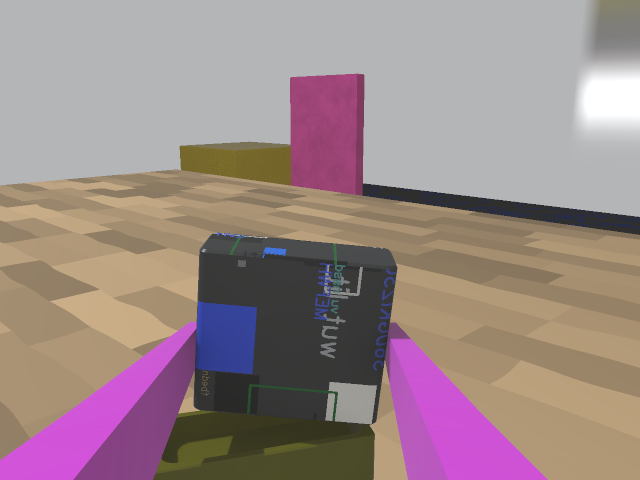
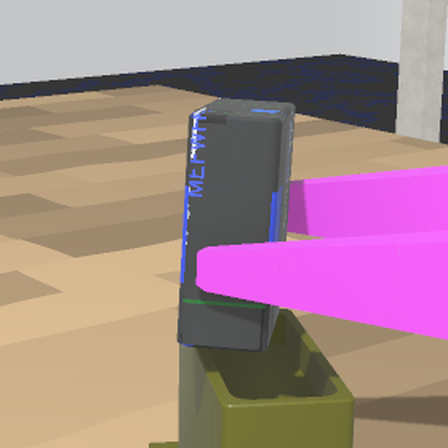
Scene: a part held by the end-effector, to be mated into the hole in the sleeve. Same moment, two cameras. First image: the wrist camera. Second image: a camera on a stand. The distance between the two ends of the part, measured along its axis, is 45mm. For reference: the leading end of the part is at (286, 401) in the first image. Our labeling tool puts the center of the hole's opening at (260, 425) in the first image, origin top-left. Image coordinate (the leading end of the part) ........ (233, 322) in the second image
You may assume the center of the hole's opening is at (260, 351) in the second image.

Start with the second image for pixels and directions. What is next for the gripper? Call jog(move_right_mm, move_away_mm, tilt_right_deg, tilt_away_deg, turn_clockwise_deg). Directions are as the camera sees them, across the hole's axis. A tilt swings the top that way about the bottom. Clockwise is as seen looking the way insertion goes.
jog(5.8, -7.3, -2, -5, -16)

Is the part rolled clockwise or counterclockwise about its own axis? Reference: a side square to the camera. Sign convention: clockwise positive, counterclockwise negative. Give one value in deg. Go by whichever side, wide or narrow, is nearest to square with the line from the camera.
5
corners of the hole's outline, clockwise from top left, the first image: (159, 420), (341, 393), (365, 431), (160, 465)
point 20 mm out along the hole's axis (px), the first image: (258, 358)
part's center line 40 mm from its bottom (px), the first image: (298, 268)
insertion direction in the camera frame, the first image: [0.00, 0.97, 0.23]
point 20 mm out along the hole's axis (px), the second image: (262, 259)
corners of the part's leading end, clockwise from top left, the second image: (207, 296), (279, 302), (263, 352), (178, 346)
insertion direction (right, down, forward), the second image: [-0.02, 0.96, 0.29]
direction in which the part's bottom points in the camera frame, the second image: [-0.06, 0.98, 0.20]
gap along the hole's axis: 3.9 mm
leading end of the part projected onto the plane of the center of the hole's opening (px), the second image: (232, 339)
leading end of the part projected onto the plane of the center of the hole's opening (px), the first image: (286, 413)

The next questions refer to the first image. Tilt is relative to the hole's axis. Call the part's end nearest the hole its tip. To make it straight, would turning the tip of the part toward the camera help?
Yes

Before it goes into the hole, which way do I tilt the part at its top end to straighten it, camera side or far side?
Far side
